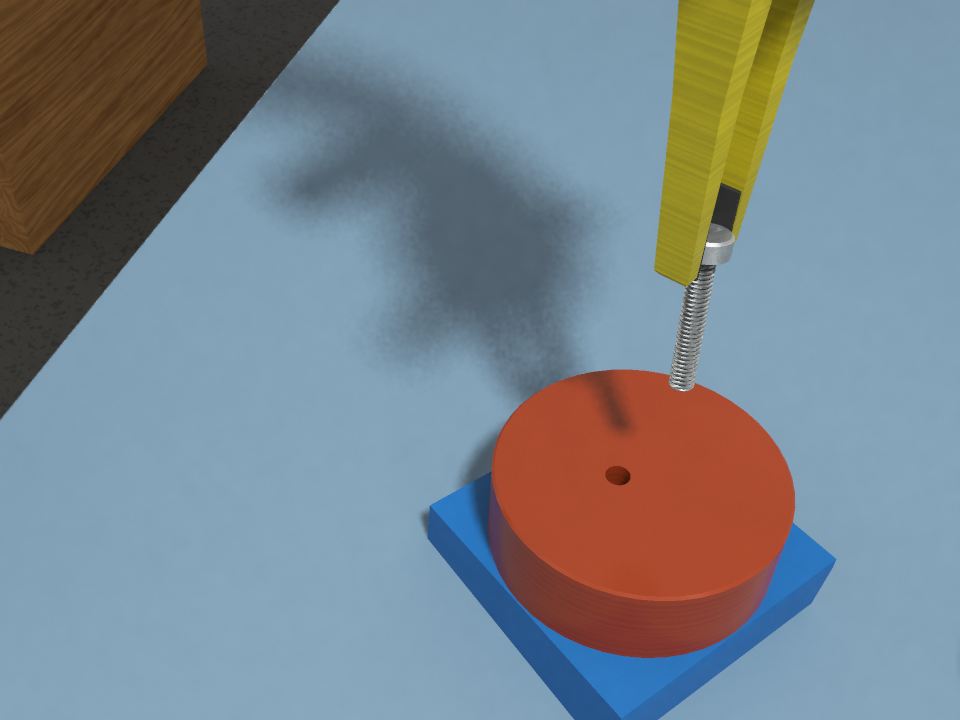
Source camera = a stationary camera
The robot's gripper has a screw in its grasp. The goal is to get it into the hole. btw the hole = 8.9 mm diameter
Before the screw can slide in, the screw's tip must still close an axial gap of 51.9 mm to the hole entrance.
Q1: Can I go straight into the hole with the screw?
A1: No. Tilt the screw's tail end 10° towards the camera, pivoting on its tip. Move the screw 14.0 mm left and 4.2 mm away from the camera. Then guide it straight in.
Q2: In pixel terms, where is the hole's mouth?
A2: [617, 475]
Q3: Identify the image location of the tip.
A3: [681, 385]
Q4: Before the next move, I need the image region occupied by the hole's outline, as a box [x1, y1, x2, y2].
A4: [605, 465, 630, 485]
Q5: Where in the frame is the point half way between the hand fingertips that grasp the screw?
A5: [694, 260]
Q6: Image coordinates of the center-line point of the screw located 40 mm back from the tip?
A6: [701, 269]
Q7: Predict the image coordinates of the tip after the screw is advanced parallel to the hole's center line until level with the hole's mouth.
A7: [656, 493]
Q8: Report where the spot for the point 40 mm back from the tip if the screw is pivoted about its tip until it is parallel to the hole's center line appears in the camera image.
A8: [704, 283]
